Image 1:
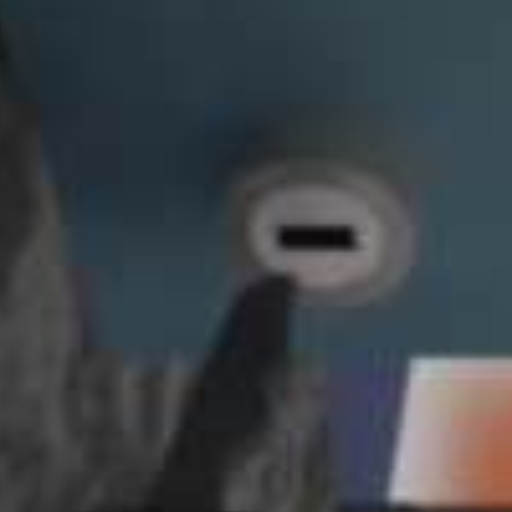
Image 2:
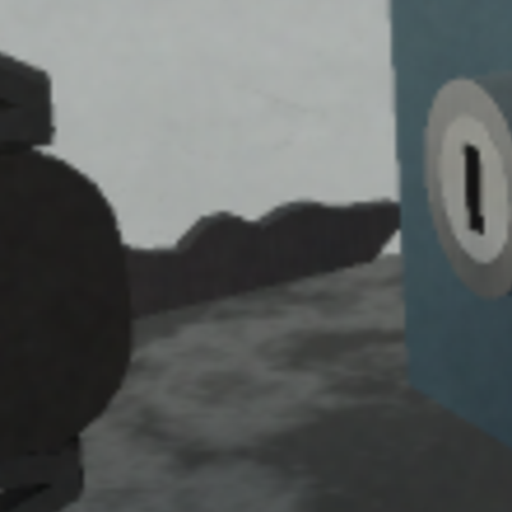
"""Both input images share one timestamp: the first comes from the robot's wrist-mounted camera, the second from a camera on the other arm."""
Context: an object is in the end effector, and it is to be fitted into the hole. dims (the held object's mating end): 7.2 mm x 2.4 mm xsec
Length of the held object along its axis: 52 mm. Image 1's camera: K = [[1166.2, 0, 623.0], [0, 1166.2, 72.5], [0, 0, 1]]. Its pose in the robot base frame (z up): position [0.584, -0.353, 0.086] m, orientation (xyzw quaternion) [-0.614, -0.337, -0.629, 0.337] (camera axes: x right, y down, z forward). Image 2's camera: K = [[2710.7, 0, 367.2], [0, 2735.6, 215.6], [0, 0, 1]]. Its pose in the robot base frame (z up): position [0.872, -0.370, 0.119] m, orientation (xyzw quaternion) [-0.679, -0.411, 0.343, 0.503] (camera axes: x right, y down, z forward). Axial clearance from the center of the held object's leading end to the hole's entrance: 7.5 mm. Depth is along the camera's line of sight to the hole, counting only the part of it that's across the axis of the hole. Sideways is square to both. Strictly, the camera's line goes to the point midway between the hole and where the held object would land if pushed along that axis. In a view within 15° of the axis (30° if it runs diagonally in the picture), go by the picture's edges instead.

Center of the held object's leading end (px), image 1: (285, 282)
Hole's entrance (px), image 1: (316, 237)
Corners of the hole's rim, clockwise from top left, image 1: (274, 225), (354, 226), (358, 249), (279, 249)
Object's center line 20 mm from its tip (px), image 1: (216, 456)
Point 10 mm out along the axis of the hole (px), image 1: (294, 308)
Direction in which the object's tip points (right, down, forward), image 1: [0.04, -0.55, 0.83]
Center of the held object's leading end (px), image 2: (393, 212)
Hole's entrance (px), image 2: (474, 188)
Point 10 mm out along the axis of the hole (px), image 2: (373, 206)
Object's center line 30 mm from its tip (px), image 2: (77, 286)
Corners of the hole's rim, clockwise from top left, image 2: (464, 141), (480, 148), (484, 236), (467, 228)
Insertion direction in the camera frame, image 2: [0.90, -0.16, 0.40]
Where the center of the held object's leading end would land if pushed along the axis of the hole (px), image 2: (469, 199)
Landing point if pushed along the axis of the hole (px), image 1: (303, 229)
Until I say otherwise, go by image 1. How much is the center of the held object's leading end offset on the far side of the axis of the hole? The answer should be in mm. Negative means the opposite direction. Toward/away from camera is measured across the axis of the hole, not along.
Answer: -1
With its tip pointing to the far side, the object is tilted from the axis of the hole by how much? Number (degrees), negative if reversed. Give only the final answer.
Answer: -2
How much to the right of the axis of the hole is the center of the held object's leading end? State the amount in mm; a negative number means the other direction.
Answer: -1
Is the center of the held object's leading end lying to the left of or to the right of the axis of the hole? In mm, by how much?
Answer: Left, 1 mm
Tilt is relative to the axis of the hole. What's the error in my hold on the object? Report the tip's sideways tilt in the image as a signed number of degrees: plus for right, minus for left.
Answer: 2°
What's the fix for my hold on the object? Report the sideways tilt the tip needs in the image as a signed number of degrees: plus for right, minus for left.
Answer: -2°
